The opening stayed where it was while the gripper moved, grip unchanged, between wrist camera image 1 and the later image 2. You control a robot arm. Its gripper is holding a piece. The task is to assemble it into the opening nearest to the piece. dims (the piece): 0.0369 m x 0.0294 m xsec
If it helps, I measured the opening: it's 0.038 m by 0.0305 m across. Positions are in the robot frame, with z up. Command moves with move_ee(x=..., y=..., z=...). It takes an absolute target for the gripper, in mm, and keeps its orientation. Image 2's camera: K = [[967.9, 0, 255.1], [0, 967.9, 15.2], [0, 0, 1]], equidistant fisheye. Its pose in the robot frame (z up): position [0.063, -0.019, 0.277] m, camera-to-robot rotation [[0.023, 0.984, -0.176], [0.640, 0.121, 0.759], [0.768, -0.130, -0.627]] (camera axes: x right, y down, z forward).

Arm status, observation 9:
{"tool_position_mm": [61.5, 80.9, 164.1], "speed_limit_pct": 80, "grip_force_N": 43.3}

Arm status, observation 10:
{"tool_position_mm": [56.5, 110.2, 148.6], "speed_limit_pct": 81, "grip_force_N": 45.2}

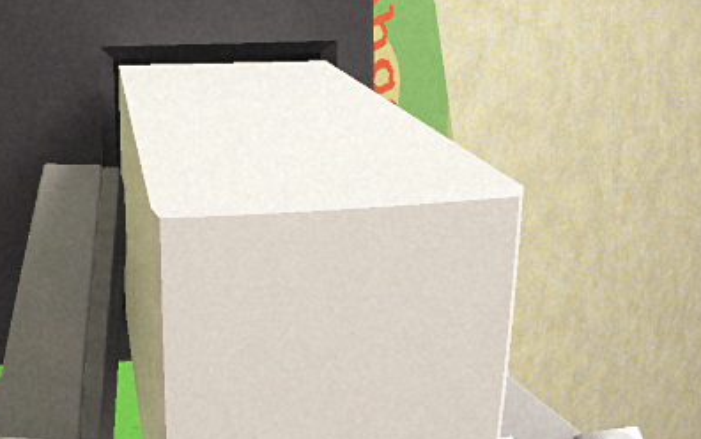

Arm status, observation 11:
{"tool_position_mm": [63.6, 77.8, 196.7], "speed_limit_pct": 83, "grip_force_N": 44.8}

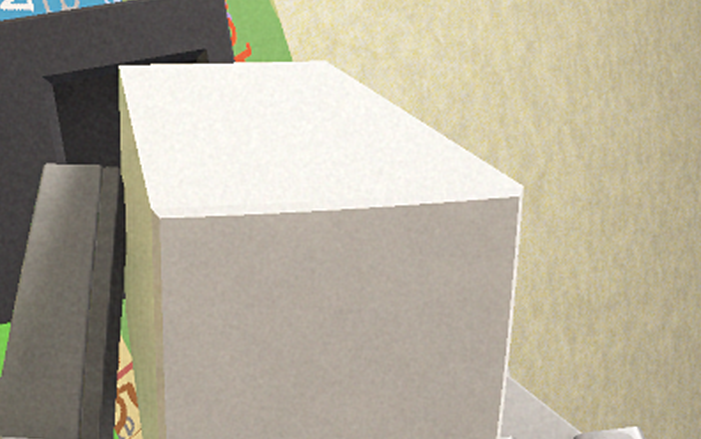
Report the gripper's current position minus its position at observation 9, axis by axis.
[2.1, -3.1, 32.6]
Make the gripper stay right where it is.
move_ee(x=63.6, y=77.8, z=196.7)
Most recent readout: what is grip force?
44.8 N
